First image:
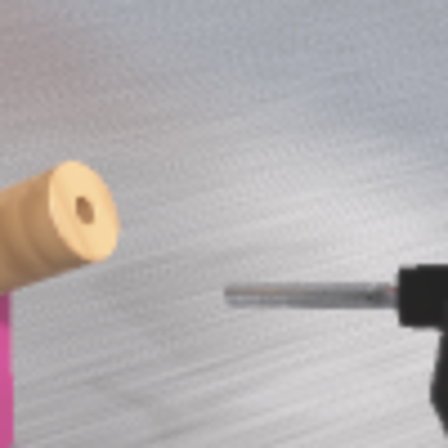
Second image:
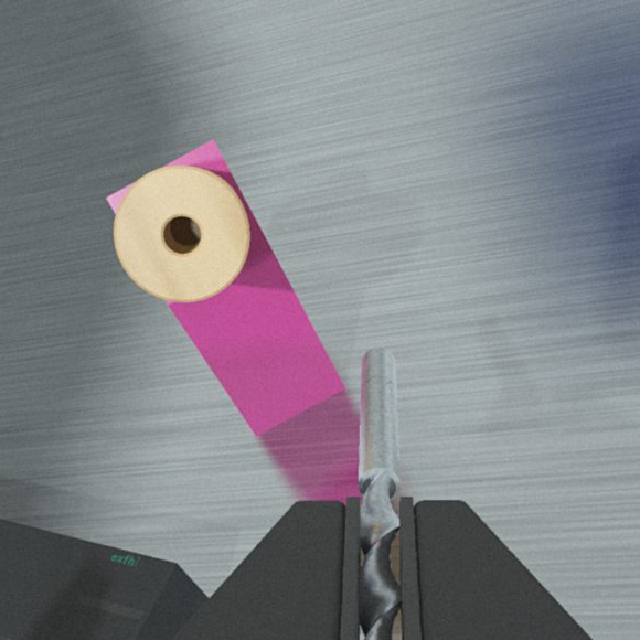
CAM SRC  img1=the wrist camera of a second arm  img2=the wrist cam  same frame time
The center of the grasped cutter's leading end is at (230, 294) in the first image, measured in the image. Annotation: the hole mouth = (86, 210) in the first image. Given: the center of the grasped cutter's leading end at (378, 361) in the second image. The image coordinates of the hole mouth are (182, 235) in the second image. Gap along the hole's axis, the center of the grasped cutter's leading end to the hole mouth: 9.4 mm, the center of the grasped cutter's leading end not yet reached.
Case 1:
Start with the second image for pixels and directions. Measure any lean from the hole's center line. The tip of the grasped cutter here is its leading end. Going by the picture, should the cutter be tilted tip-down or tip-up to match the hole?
tip-down
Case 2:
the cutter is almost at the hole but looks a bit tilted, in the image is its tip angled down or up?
its tip is angled up.
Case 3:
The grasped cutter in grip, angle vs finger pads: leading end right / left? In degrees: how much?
0.0 degrees
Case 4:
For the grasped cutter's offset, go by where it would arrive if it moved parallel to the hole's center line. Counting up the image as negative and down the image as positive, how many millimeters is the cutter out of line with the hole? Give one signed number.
+15.8 mm
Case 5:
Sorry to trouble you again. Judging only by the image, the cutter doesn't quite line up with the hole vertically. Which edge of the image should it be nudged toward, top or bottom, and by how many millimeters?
Top, 15.8 mm
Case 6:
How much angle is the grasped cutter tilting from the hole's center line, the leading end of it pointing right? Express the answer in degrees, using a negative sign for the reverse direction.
7.9
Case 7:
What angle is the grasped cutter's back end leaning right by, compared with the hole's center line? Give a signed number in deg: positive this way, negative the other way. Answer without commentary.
-7.9
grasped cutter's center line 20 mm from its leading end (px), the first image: (324, 295)
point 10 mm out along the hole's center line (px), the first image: (131, 192)
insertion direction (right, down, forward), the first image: [-0.70, 0.29, 0.65]
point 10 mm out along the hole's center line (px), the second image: (178, 240)
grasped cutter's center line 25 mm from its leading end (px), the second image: (379, 461)
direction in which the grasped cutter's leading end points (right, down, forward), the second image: [0.04, -0.49, 0.87]
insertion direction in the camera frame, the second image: [-0.10, -0.24, 0.96]
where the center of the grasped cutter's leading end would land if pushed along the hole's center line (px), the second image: (368, 349)
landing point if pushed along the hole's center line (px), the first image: (187, 307)
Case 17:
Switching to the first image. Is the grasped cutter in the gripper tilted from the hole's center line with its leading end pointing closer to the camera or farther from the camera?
farther
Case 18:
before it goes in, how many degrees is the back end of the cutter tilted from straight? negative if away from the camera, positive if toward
+11.9°
